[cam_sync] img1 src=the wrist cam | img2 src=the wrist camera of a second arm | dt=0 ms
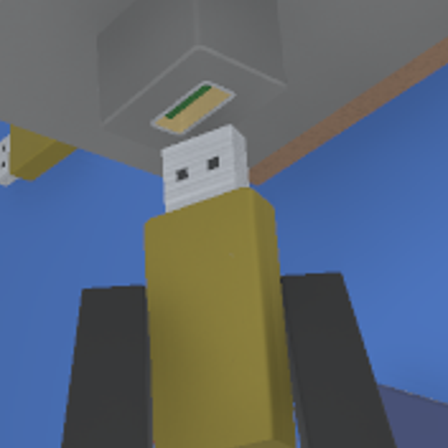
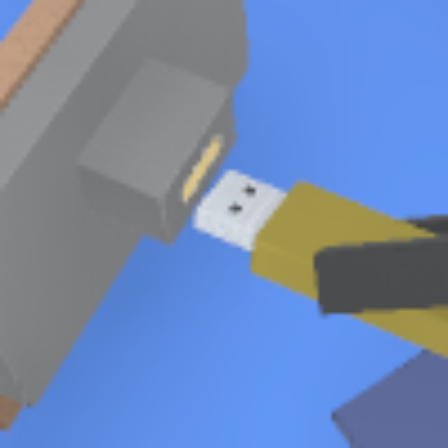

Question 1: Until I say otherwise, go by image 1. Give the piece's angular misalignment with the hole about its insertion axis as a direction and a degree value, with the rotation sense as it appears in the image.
clockwise 20 deg

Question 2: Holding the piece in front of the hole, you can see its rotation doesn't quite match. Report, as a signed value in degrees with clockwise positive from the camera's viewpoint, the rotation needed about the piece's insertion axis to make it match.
-20 degrees

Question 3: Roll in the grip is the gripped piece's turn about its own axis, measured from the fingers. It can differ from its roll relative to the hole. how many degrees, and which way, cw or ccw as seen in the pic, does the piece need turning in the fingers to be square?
30° cw

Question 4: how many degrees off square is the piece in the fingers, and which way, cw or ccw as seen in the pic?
30° ccw

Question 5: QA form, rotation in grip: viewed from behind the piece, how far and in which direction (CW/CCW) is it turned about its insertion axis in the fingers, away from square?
30° CCW

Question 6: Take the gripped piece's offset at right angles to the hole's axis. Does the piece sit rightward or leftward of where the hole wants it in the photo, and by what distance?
Rightward, 1.2 mm

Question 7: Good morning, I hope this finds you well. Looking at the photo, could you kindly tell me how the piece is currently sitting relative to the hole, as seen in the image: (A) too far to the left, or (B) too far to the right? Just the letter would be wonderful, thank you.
B

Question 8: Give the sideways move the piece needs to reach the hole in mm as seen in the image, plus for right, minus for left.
-1.2 mm

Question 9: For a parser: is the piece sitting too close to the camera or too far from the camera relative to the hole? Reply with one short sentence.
It is too far from the camera.

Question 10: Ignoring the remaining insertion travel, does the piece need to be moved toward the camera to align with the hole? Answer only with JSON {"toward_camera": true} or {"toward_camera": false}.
{"toward_camera": true}

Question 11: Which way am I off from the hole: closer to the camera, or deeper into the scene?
Deeper into the scene.
